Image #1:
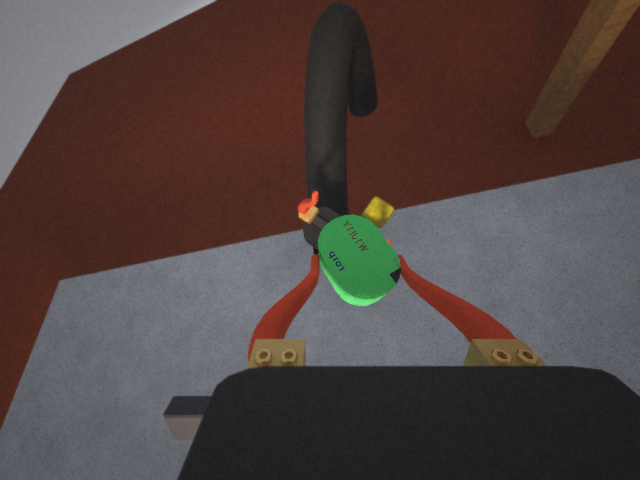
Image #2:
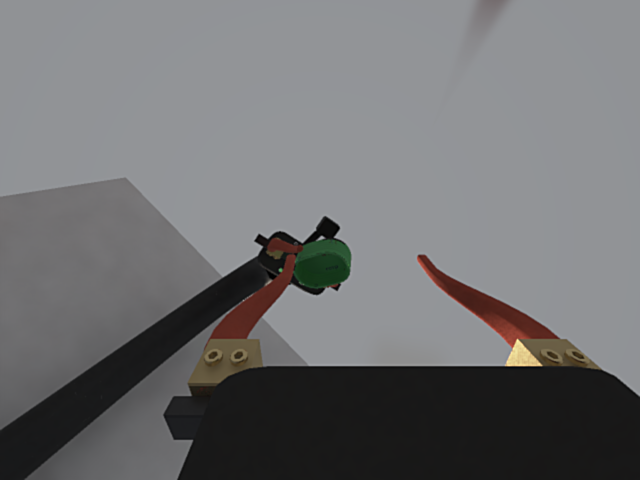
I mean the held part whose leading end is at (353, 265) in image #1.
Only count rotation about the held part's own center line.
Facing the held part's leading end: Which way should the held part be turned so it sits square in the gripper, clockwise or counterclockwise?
counterclockwise
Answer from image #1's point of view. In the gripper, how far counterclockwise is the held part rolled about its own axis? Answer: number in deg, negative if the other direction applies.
30
